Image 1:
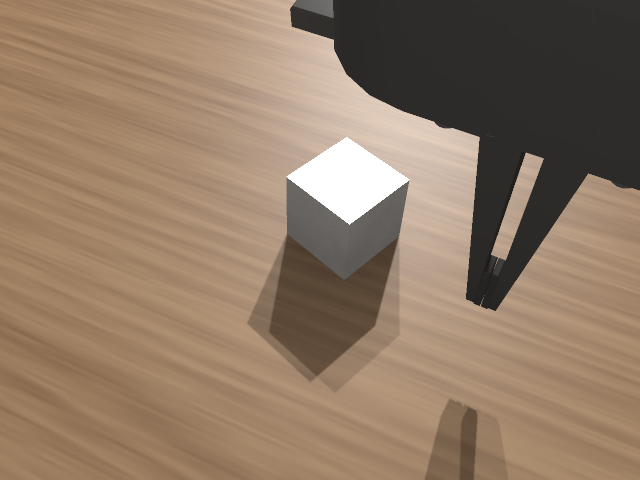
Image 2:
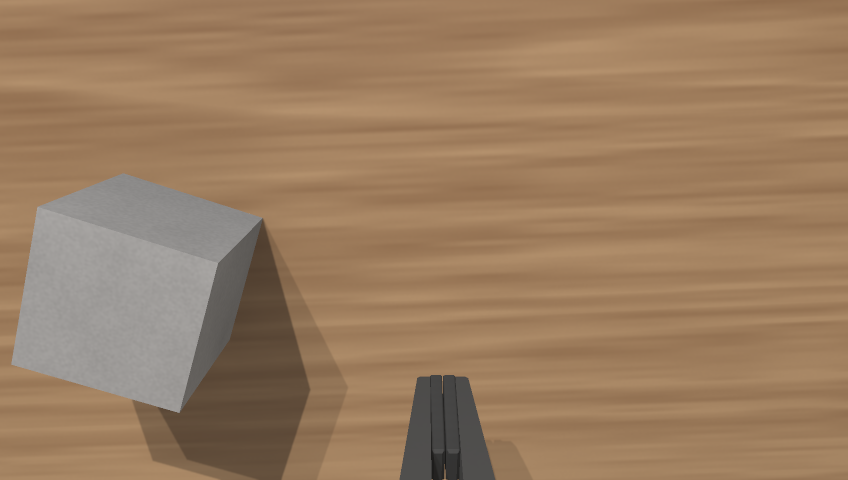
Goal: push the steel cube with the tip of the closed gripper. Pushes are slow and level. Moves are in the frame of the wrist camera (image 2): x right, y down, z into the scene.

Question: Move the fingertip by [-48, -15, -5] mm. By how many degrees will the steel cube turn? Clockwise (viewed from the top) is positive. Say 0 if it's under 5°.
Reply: 0
